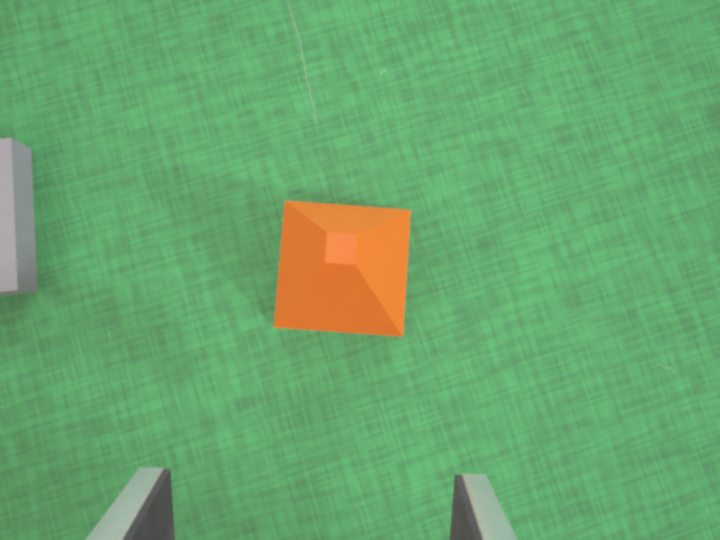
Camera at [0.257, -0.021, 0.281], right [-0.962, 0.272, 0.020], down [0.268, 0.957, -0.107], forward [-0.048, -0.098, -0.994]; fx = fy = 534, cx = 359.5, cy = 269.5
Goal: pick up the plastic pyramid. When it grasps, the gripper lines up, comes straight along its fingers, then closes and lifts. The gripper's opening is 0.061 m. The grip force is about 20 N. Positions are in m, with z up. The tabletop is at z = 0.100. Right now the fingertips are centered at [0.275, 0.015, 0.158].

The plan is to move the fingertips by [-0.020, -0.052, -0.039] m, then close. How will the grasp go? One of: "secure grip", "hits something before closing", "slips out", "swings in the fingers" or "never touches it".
secure grip

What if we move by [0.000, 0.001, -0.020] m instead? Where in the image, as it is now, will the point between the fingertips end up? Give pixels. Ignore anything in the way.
[319, 488]
